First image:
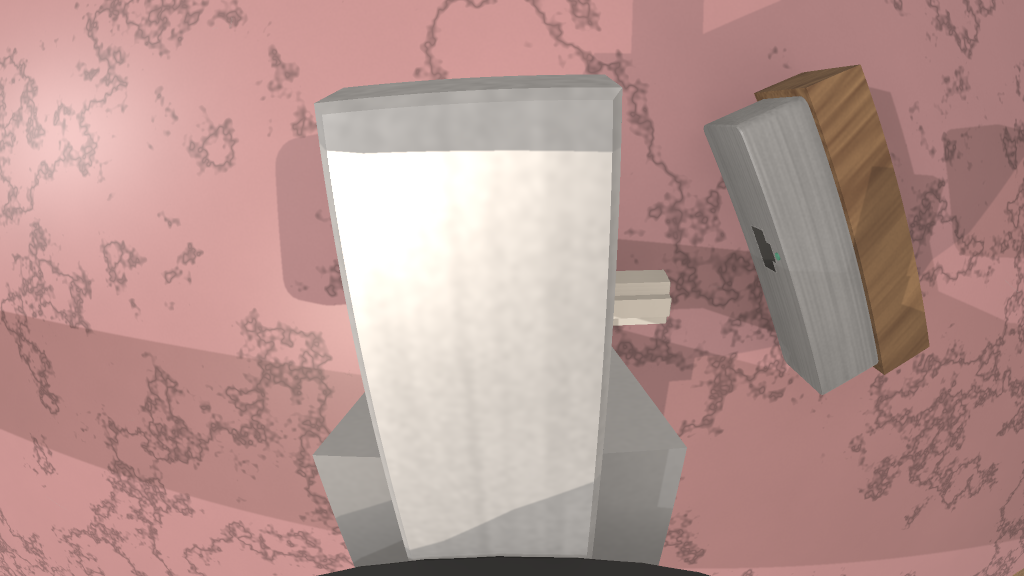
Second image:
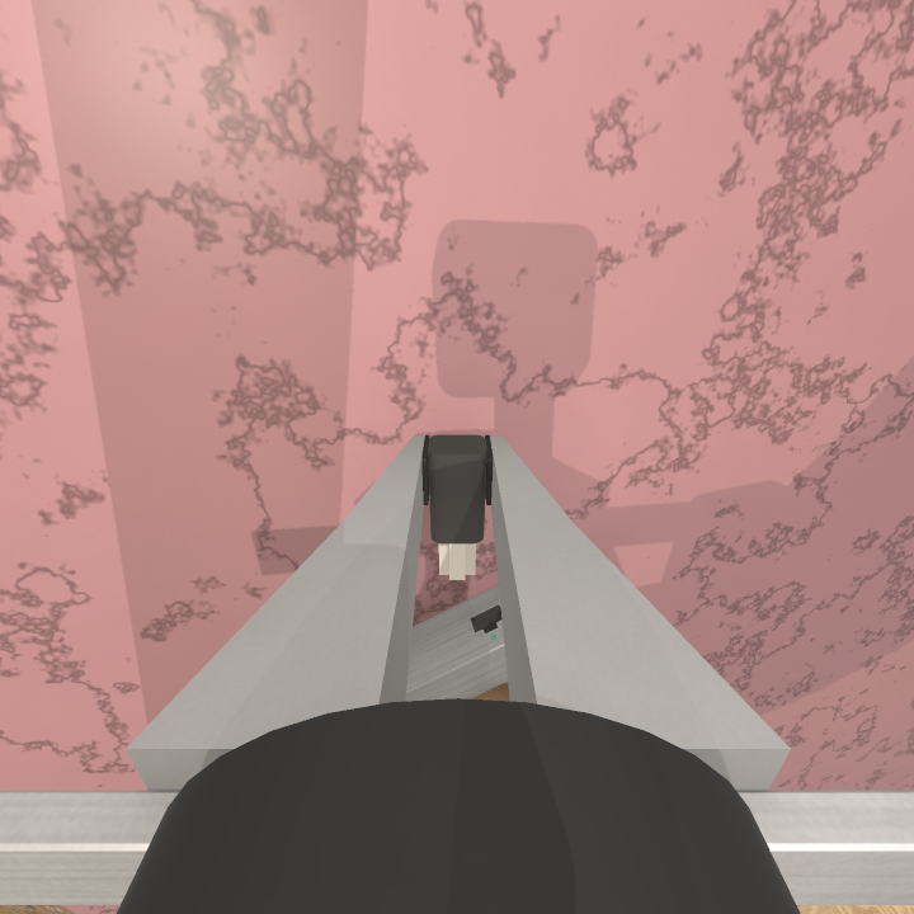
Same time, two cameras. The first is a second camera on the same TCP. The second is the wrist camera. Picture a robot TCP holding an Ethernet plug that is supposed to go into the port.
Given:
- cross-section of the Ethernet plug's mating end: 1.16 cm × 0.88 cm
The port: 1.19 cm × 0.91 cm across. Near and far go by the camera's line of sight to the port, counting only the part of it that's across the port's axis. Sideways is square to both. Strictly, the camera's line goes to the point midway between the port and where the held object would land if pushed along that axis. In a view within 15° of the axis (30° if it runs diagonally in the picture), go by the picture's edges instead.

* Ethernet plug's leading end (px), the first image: [665, 296]
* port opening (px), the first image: [763, 248]
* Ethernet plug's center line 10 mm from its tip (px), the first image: [626, 297]
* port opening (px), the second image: [487, 618]
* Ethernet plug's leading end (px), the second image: [457, 568]
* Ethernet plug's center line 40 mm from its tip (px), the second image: [457, 462]
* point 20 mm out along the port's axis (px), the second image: [465, 584]
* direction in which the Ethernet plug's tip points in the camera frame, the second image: [0.00, 0.88, 0.47]
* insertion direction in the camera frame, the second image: [0.40, 0.76, 0.52]
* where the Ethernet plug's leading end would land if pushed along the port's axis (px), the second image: [489, 619]
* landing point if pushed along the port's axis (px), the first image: [764, 247]
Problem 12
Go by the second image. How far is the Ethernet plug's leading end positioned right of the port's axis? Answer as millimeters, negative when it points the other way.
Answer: 0.3
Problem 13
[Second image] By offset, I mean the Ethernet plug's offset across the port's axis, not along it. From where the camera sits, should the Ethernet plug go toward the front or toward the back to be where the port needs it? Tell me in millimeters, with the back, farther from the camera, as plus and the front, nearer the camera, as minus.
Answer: +0.9 mm
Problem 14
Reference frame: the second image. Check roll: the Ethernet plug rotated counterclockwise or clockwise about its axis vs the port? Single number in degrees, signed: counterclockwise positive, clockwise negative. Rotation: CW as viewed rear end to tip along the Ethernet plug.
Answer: -12
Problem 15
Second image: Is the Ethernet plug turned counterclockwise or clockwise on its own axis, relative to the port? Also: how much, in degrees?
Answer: clockwise, 12 degrees
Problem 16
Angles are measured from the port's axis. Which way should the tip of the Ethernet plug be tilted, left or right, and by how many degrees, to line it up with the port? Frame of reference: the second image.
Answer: Right, 24 degrees
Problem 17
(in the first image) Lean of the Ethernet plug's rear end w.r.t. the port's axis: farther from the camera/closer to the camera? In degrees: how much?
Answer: closer, 9 degrees
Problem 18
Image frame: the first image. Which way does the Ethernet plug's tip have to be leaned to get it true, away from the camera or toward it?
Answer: Toward
